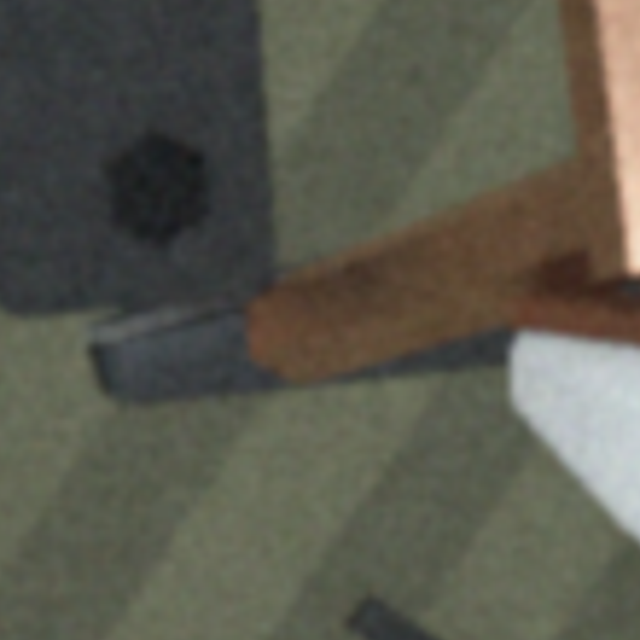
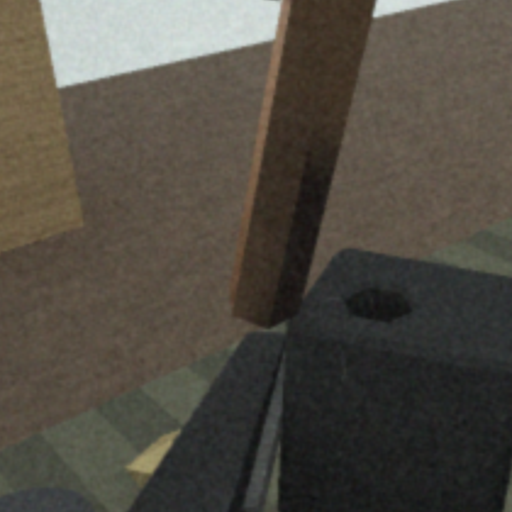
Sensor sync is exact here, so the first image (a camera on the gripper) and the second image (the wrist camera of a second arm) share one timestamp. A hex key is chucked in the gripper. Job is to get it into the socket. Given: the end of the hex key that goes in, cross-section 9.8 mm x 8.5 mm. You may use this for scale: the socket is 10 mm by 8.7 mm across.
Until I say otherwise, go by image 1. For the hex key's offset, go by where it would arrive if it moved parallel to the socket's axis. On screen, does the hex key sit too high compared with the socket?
No
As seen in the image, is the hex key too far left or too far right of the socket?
Too far right
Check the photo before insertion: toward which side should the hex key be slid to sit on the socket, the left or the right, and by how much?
The left, 11.0 mm
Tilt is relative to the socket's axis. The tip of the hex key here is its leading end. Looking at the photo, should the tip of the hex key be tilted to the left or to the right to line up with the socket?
To the right.
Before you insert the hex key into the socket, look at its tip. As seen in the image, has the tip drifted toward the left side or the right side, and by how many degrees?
The left side, 12.6 degrees
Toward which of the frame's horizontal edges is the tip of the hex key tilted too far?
Toward the bottom edge
